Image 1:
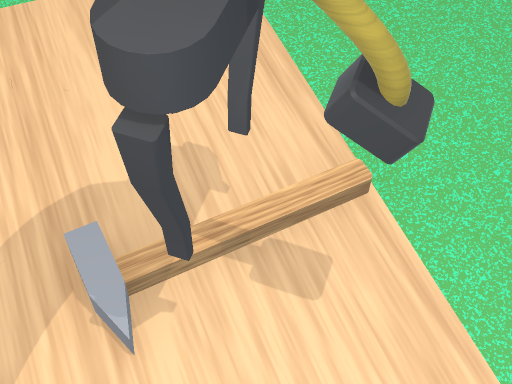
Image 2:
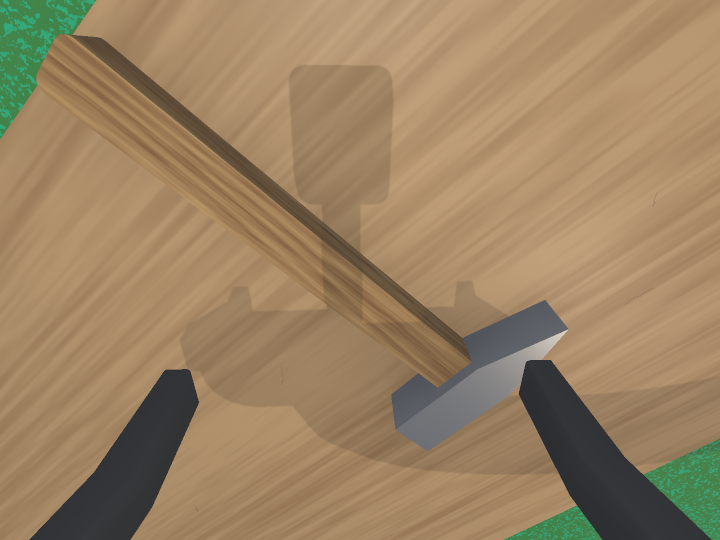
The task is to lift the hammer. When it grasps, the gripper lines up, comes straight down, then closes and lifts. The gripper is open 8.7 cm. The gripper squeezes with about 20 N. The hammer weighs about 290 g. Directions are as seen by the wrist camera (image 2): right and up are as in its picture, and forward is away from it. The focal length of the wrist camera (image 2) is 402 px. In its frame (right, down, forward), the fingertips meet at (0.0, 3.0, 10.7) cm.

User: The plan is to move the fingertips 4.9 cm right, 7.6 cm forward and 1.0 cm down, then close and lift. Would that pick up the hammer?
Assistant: Yes.

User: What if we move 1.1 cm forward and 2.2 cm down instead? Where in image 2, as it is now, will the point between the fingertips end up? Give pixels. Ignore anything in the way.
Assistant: (359, 446)

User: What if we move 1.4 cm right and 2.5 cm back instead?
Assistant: (428, 417)

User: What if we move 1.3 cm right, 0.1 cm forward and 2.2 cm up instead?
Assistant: (406, 301)

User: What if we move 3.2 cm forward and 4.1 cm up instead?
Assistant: (359, 238)
